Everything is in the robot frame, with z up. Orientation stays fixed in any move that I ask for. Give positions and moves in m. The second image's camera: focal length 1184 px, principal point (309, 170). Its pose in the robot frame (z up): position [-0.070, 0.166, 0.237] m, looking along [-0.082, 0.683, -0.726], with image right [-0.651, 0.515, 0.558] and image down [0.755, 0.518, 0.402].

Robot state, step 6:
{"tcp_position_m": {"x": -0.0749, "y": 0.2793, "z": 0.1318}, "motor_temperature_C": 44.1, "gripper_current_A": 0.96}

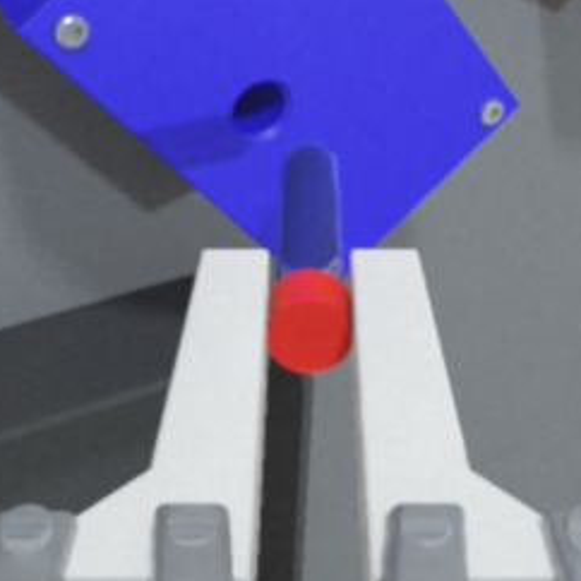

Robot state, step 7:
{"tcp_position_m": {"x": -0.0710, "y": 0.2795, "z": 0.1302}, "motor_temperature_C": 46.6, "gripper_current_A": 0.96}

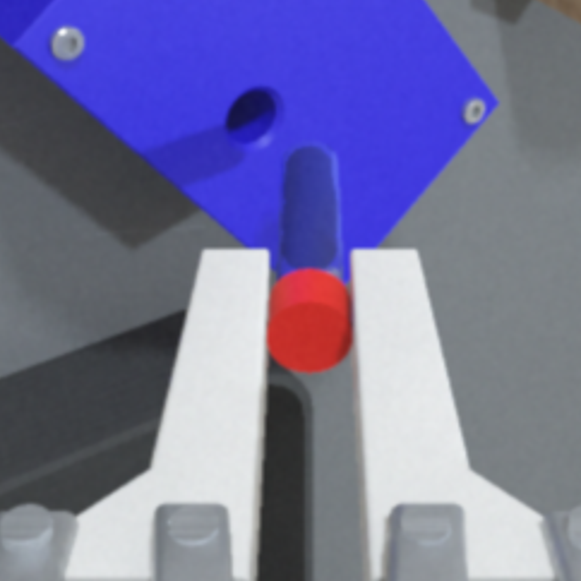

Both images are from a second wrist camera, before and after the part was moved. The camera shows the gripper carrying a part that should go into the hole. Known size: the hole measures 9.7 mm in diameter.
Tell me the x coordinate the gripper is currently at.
-0.0710
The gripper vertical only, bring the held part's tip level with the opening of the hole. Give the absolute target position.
{"x": -0.0710, "y": 0.2795, "z": 0.1163}
